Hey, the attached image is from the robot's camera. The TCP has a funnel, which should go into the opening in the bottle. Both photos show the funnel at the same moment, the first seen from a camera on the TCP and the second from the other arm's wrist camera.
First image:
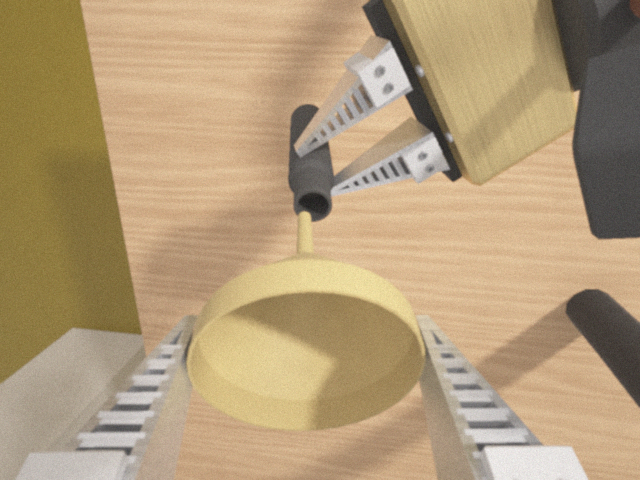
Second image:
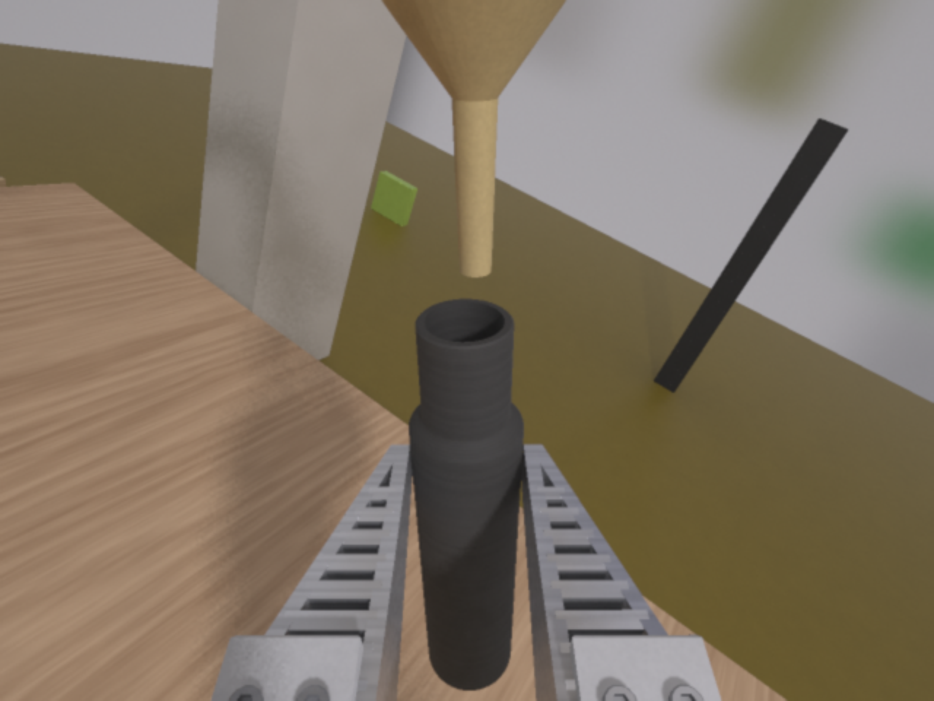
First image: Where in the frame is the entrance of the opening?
(312, 206)

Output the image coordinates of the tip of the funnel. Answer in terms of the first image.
(304, 217)

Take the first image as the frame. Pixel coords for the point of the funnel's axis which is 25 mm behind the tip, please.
(305, 254)

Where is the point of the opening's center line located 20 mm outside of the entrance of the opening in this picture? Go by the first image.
(314, 233)

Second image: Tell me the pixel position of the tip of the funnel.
(475, 270)

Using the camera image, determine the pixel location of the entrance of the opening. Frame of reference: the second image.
(464, 320)

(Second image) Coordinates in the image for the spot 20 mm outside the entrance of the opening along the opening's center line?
(462, 207)

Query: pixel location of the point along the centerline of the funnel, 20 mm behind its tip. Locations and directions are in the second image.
(475, 148)

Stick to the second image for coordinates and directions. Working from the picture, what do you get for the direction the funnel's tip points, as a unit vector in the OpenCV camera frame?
[0.01, 0.84, 0.55]

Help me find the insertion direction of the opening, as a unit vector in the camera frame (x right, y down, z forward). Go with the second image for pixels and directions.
[0.01, 0.84, 0.55]

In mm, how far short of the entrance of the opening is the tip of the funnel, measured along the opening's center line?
8 mm

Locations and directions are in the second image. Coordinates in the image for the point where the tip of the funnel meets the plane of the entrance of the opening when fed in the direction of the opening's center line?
(475, 311)

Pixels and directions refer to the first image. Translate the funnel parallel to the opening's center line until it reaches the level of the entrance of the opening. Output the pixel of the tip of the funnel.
(304, 206)

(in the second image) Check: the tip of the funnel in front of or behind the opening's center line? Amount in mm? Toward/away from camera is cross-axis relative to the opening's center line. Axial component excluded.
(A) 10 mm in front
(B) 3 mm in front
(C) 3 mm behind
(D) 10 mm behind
C

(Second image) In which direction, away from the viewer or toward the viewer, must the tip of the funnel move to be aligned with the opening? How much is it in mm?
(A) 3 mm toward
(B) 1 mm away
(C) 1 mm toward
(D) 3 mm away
A

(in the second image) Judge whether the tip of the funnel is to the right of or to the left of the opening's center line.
Right

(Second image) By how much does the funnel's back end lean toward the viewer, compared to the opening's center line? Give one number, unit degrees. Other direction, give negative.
0

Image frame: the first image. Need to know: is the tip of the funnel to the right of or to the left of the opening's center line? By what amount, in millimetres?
4 mm left

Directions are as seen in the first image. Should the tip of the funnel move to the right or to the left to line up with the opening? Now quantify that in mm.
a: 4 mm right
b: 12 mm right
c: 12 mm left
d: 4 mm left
a
